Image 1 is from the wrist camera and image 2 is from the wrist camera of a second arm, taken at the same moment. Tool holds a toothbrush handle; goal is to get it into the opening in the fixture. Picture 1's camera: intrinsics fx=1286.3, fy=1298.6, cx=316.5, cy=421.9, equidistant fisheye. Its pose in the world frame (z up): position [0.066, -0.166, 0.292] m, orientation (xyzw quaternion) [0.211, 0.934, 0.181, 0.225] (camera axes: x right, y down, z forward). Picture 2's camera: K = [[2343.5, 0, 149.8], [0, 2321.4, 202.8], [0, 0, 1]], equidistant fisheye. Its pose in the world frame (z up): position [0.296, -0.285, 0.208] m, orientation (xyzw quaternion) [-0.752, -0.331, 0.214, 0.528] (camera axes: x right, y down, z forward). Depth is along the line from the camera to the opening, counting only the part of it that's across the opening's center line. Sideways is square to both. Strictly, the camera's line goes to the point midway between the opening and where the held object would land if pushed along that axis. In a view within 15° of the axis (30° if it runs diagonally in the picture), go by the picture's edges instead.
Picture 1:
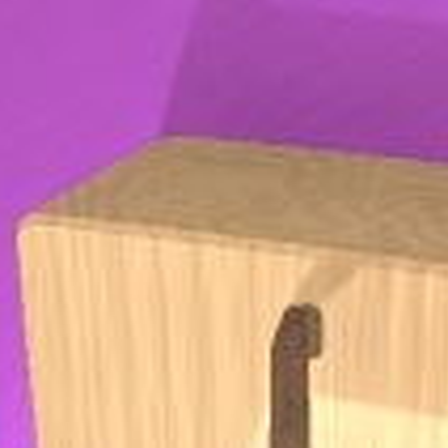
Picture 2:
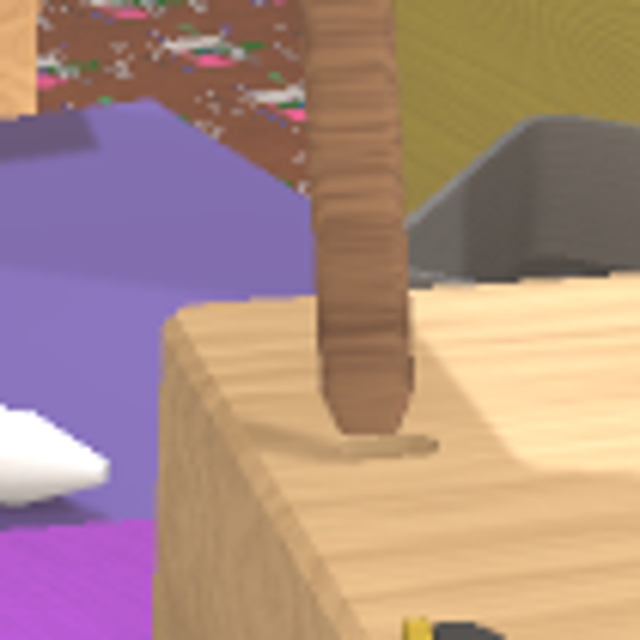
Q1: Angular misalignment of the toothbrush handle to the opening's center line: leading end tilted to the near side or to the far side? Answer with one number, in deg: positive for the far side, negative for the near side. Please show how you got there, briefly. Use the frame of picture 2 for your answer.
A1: If it were straight, the toothbrush handle would be seen about 64° from end-on
It's seen about 84° from end-on
Its tail end leans 84 - 64 = 20° to the far side, so its leading end points to the near side
Final answer: -20

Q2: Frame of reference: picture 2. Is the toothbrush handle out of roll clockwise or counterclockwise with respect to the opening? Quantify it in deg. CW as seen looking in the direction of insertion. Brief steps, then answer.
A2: Across its leading end, its midline runs from [341, 434] to [397, 432]
Matched to the opening, that would run from [342, 435] to [395, 431]
So it's rolled about 22° clockwise
Final answer: 22 deg clockwise

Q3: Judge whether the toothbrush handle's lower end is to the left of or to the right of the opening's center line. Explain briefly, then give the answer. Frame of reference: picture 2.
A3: Leading end at [369, 433], opening at [389, 446]
Gap along the axis ≈ 2.9 mm
Pushed straight in, it lands at [367, 460]
Its miss has a component of 20.6 px left
Scale that way ≈ 10.43 px/mm
Offset = 20.6 / 10.43 = 2.0 mm
Final answer: Left

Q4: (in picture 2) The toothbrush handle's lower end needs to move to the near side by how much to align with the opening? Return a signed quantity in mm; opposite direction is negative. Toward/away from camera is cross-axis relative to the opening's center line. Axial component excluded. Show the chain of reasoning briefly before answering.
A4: Picture 2: leading end at [369, 433], opening at [389, 446]
Picture 1: leading end at [289, 319], opening at [309, 331]
Let g be the gap along the axis, d the offset away from picture 2's camera, and s the offset to the right in picture 2
s ≈ -2.0 mm
In picture 2 it looks 1.1 mm out along the axis: 0.9 g + 0.44 d = 1.1
In picture 1 it looks -3.8 mm across the axis (right is positive): 0.95 d + 0.32 s = -3.8
Solving: g = 2.8 mm, d = -3.3 mm
Final answer: -3.3

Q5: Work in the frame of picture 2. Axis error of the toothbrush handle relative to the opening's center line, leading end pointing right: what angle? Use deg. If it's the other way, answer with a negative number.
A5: 7

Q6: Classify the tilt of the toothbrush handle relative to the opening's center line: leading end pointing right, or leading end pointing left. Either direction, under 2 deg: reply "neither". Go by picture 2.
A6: Right
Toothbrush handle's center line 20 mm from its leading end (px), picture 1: [289, 372]
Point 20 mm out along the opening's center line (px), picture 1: [263, 381]
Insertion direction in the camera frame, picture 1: [0.34, -0.43, 0.83]
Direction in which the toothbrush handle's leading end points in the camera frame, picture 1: [-0.02, -0.47, 0.88]
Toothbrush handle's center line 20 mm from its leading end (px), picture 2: [359, 224]
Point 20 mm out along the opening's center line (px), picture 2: [403, 256]
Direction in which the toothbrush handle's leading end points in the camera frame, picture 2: [0.05, 1.00, 0.00]
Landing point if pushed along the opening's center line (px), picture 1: [295, 312]

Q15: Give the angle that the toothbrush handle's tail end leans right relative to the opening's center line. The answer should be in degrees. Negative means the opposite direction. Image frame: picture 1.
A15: 16

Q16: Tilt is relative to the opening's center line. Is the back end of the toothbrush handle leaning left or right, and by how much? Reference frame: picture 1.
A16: Right, 16°
